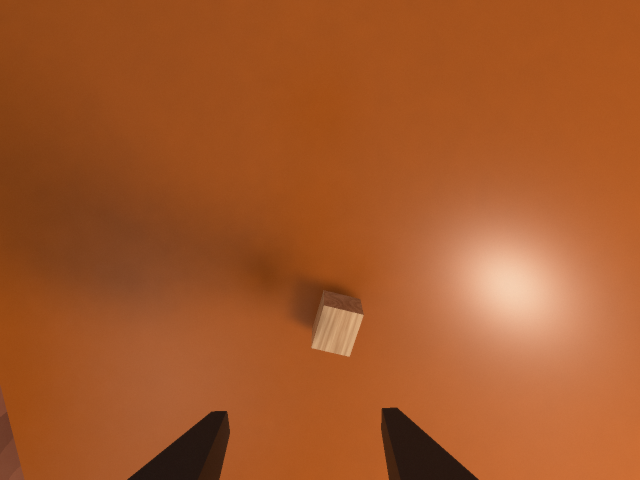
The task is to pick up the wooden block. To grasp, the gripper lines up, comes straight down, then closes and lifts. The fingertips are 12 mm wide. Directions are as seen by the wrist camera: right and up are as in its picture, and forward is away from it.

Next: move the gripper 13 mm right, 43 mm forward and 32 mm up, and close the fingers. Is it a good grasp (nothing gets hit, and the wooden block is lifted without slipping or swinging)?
Yes.
